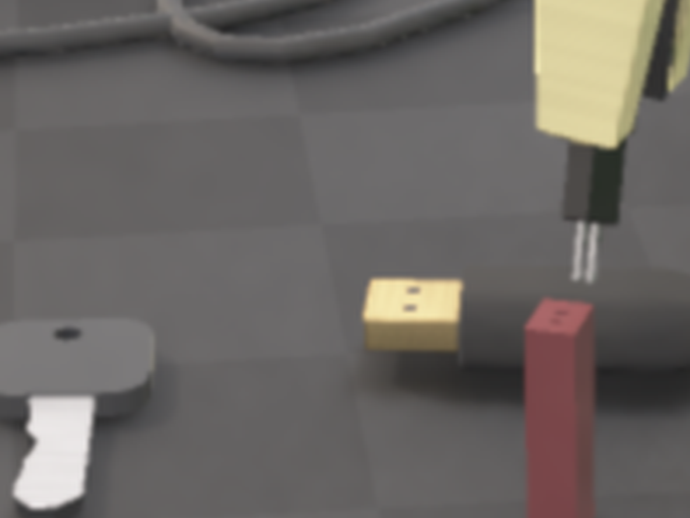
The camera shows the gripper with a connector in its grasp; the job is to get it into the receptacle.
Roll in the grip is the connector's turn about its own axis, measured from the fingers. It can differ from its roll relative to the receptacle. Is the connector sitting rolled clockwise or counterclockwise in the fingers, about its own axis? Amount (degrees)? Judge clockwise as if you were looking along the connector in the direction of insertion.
Can't tell exactly from this view: somewhere between 52 deg clockwise and 3 deg counterclockwise. A closer look or another angle would help.

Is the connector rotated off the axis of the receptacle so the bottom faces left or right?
Left

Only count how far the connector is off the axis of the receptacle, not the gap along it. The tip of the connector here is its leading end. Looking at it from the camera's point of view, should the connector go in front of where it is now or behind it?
front

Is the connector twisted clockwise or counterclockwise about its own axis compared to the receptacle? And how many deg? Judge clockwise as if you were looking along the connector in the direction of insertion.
Can't tell exactly from this view: probably between 57 deg clockwise and 2 deg clockwise. I'd look again from closer, or from another side.

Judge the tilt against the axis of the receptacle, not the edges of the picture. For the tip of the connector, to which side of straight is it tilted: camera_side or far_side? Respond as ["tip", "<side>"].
["tip", "camera_side"]

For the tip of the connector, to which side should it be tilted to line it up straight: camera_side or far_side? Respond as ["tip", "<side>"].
["tip", "far_side"]
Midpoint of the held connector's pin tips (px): (584, 280)
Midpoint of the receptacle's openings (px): (559, 316)
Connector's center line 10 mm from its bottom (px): (592, 192)
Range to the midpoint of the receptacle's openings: 40.9 cm
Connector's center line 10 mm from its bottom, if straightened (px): (583, 198)
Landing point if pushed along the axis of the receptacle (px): (584, 311)
